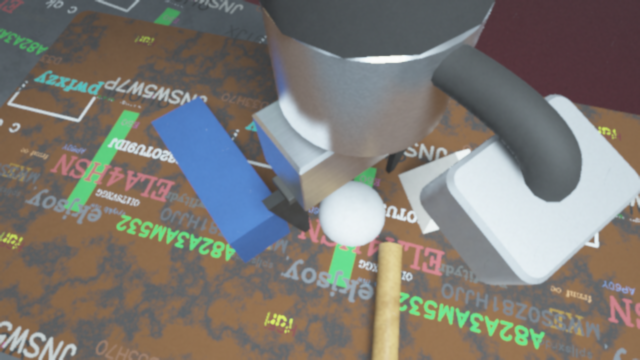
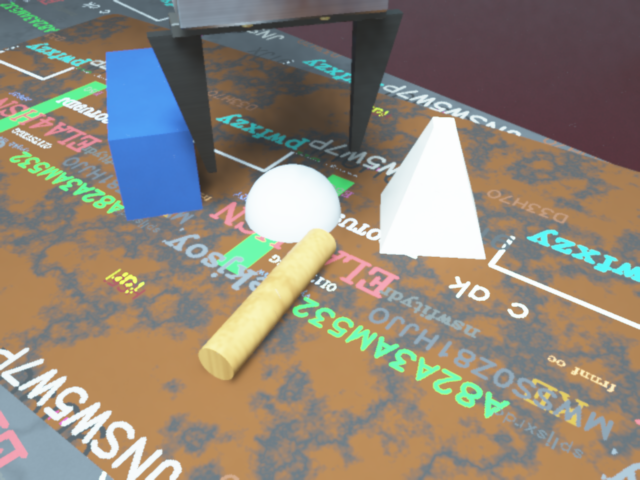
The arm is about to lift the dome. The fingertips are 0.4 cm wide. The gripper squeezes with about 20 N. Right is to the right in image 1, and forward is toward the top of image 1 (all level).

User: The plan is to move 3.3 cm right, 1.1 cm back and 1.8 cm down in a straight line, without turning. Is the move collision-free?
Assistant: No
